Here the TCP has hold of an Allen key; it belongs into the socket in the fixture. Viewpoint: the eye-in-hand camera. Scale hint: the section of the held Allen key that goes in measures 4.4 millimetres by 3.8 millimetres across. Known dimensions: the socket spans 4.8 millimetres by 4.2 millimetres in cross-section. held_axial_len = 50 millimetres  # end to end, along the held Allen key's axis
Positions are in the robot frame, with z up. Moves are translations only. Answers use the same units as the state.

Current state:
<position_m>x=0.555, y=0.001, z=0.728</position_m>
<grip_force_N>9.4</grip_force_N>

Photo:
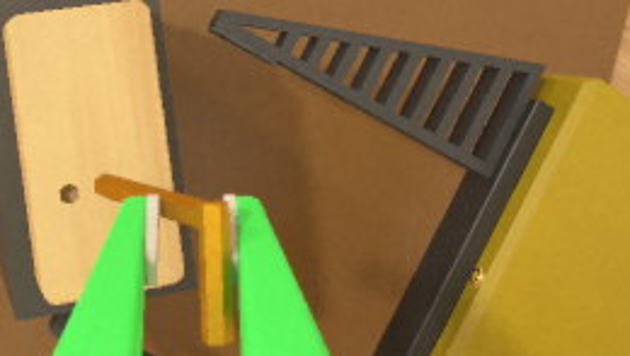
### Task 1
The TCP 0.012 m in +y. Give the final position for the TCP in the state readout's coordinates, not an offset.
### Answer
x=0.555, y=0.013, z=0.728

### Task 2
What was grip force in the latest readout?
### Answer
9.4 N
